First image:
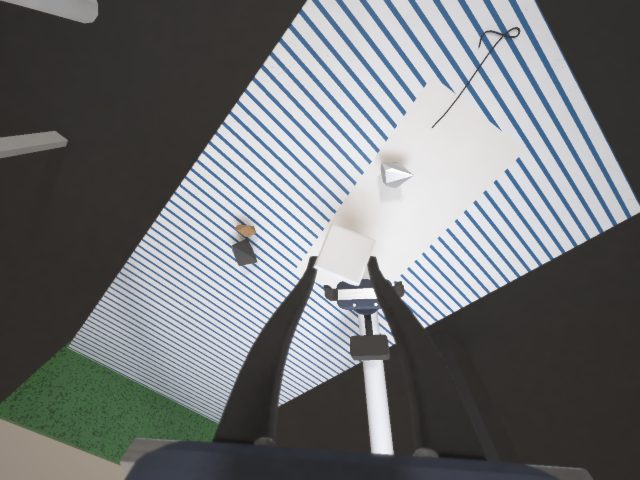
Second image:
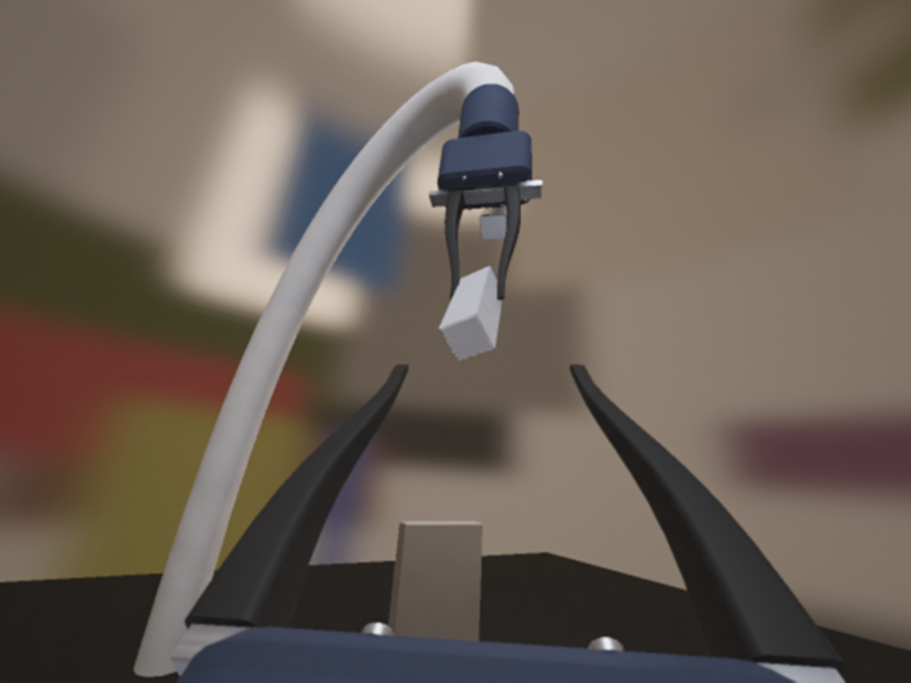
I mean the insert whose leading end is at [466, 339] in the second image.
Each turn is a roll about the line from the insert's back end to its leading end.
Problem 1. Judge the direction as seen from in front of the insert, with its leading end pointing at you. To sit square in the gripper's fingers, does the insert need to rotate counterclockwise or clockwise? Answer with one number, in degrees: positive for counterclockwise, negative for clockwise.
-22
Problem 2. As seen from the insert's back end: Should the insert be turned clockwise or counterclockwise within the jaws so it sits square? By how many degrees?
Counterclockwise, 22°
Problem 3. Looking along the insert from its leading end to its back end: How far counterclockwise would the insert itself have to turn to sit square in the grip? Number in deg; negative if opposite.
-22
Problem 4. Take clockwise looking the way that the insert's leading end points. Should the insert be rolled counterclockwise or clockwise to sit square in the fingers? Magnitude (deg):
Counterclockwise, 22°
